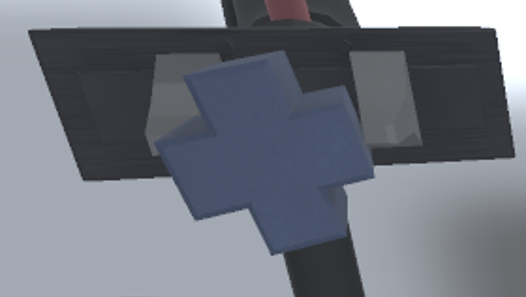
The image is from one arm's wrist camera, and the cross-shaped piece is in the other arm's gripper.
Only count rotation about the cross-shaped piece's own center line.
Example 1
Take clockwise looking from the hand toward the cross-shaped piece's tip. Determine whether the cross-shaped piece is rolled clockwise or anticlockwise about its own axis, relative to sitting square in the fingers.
Clockwise
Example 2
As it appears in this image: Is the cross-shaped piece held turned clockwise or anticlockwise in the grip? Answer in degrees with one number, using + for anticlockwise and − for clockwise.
10
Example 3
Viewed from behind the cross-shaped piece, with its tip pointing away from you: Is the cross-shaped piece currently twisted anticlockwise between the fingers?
No
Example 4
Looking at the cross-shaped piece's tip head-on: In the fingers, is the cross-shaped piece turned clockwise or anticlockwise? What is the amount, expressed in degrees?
Anticlockwise, 10 degrees
